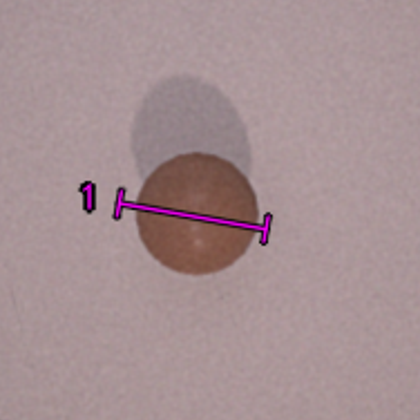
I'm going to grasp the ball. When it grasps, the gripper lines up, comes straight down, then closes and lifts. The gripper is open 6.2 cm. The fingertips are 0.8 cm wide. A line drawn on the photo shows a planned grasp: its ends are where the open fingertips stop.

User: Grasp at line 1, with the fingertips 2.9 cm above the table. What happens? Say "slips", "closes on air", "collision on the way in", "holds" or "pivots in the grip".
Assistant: holds
